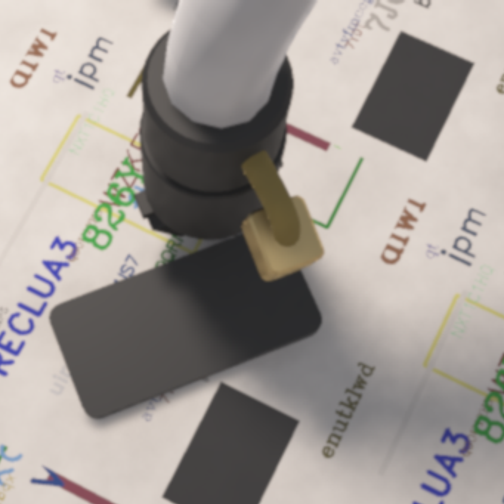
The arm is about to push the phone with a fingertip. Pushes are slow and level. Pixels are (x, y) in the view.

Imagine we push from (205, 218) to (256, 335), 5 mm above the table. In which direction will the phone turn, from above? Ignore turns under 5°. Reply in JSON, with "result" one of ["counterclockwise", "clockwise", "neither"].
{"result": "clockwise"}
